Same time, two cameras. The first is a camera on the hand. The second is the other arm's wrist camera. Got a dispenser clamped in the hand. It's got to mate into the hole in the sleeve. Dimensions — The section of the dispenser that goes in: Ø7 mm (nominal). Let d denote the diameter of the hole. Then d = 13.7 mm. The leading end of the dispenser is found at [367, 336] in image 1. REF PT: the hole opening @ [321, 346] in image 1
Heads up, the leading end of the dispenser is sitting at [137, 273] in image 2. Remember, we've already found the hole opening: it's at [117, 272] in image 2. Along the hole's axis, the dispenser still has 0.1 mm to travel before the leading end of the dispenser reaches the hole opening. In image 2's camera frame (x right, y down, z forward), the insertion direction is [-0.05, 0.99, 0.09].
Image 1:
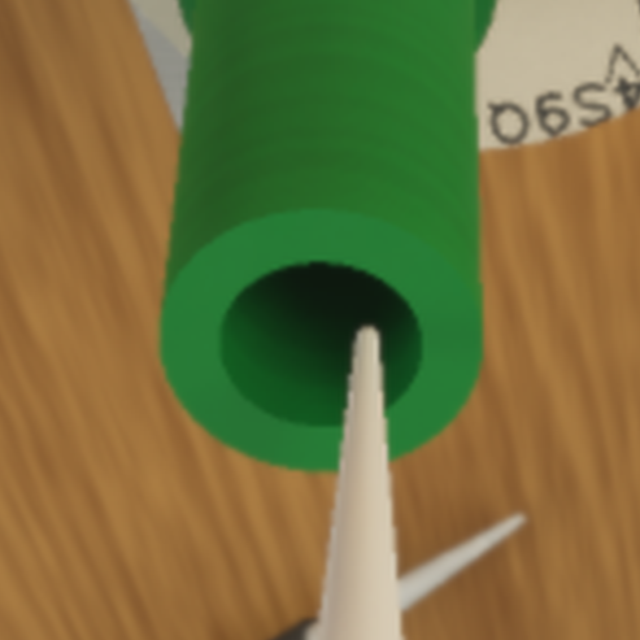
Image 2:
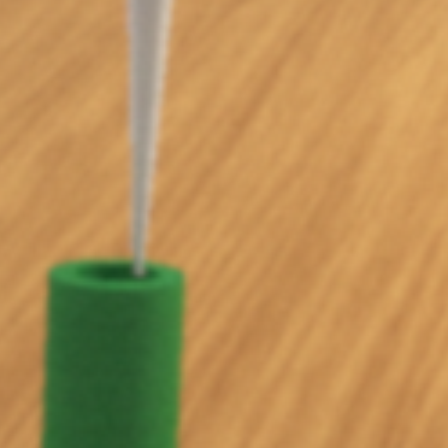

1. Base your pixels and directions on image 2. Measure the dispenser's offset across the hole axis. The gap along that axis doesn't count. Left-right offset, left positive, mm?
-3.2 mm
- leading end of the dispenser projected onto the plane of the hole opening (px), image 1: [367, 335]
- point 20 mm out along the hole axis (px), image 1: [312, 542]
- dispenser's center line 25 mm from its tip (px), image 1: [361, 586]
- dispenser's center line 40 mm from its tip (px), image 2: [149, 18]
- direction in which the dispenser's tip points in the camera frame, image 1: [0.00, -0.70, 0.71]
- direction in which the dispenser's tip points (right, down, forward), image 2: [-0.05, 0.99, 0.09]
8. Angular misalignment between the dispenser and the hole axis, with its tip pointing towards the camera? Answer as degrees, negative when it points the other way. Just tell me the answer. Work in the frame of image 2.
0
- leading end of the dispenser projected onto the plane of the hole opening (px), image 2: [137, 274]
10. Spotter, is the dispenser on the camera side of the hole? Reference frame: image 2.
Yes
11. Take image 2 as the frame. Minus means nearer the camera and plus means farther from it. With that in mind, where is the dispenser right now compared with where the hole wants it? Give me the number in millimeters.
-0.6 mm
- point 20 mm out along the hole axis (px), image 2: [122, 146]
